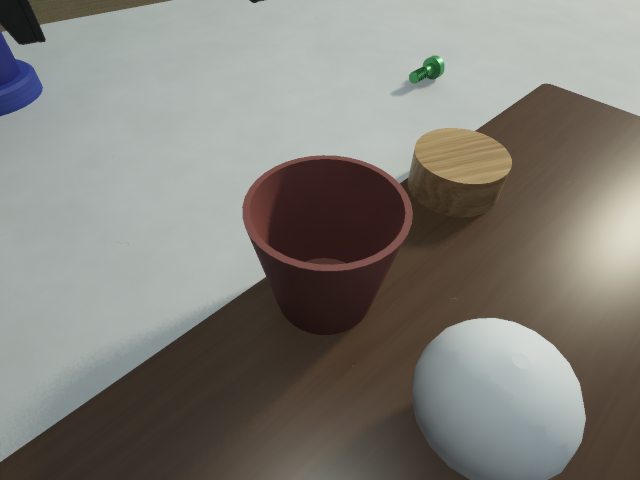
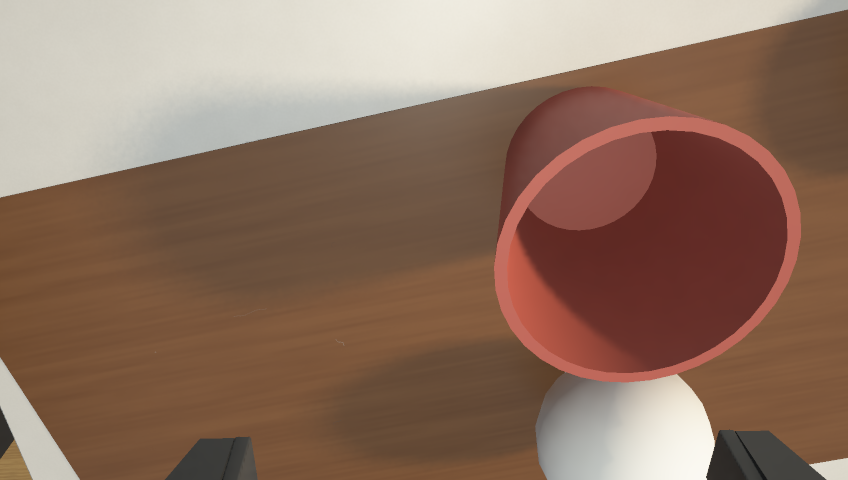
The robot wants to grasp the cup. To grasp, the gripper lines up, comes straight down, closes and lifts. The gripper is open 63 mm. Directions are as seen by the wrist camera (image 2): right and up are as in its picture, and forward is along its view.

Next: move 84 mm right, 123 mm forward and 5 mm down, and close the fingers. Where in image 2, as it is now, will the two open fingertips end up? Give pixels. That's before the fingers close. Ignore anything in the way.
(615, 348) and (809, 346)

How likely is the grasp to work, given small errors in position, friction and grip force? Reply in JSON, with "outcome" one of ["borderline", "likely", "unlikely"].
{"outcome": "unlikely"}
